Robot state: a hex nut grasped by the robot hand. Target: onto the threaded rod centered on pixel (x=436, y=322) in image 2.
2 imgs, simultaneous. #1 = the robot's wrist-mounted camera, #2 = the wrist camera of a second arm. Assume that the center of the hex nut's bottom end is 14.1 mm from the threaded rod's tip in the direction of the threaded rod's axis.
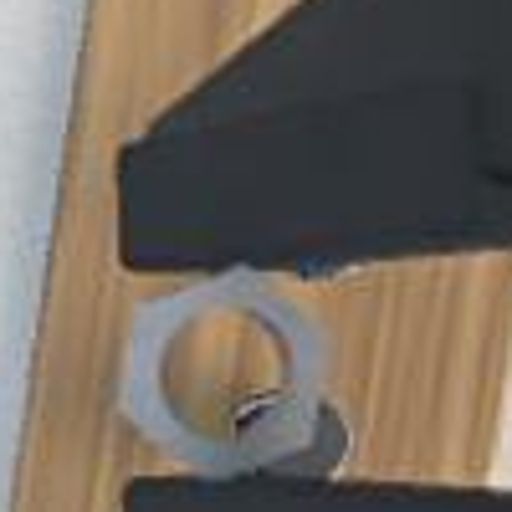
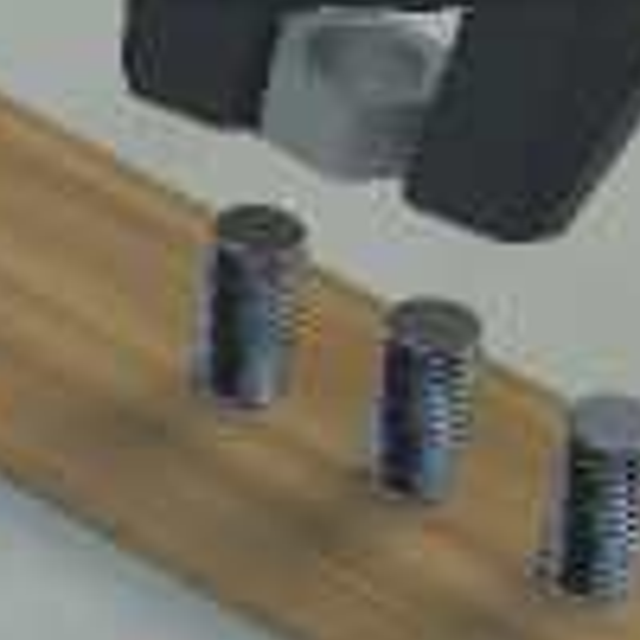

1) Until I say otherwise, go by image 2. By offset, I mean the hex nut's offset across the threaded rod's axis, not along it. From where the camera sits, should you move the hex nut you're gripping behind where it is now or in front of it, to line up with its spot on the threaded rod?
Behind
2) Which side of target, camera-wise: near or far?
Near.
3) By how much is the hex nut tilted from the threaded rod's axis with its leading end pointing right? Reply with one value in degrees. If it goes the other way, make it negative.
-2
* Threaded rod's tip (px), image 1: (303, 441)
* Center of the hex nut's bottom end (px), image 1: (214, 371)
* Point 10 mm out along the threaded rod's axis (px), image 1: (333, 446)
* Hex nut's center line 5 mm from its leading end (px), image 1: (226, 374)
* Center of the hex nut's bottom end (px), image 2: (349, 135)
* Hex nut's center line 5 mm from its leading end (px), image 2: (364, 58)
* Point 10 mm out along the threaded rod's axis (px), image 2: (462, 175)
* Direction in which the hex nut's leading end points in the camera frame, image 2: [-0.16, 0.79, 0.60]
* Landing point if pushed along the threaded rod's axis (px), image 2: (315, 347)
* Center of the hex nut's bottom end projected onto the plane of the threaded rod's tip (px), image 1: (187, 372)
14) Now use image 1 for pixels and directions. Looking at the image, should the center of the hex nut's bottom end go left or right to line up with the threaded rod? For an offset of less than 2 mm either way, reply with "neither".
Right
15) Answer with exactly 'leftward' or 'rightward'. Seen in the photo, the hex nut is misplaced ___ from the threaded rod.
leftward
